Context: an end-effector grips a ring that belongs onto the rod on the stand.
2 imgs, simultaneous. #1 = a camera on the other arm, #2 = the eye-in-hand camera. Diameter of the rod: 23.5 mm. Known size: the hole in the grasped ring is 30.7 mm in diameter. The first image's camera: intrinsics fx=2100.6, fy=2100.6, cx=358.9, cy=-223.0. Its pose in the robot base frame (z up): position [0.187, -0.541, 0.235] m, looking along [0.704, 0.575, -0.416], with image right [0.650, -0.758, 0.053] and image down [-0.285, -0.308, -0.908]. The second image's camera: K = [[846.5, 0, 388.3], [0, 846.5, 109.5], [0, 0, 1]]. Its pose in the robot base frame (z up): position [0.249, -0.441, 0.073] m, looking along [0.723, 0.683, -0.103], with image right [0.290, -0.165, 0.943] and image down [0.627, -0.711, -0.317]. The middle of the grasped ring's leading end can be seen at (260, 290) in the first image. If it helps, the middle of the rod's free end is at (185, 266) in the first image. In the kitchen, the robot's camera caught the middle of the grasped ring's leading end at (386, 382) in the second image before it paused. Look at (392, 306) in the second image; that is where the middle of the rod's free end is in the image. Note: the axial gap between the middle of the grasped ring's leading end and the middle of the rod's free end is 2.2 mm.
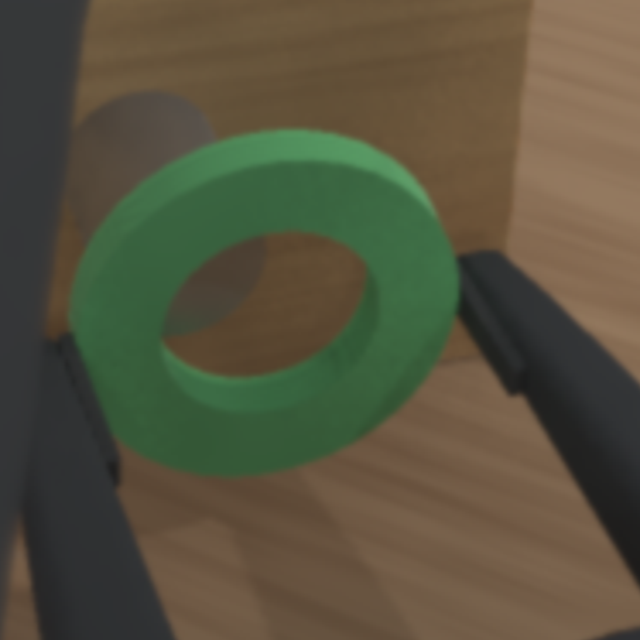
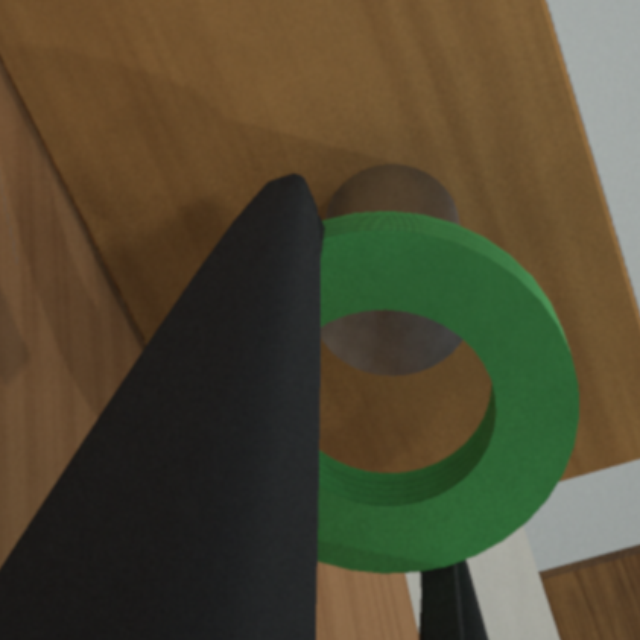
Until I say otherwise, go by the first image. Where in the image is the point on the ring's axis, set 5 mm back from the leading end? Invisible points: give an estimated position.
(268, 313)

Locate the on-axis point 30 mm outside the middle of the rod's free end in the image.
(248, 411)

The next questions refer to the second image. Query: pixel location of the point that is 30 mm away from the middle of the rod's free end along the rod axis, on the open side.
(393, 449)

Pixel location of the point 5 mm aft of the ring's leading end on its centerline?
(385, 401)

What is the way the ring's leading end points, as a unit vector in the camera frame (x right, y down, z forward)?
[0.03, -0.24, 0.97]

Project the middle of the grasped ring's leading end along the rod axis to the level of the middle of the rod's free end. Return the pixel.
(386, 373)

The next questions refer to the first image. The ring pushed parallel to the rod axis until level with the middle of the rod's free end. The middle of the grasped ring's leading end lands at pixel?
(255, 280)

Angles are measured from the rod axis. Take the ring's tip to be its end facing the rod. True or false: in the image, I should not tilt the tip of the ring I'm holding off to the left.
False

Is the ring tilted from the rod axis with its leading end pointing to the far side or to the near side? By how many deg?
Far side, 1°

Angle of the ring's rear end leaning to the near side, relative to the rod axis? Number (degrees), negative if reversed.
1

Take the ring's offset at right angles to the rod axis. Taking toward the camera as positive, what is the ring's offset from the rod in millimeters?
-7.9 mm

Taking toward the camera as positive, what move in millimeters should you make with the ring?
7.9 mm

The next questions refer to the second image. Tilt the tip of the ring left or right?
Left

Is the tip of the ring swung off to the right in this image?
Yes.

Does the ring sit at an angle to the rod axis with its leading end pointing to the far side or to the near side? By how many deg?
Far side, 4°

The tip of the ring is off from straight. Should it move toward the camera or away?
toward
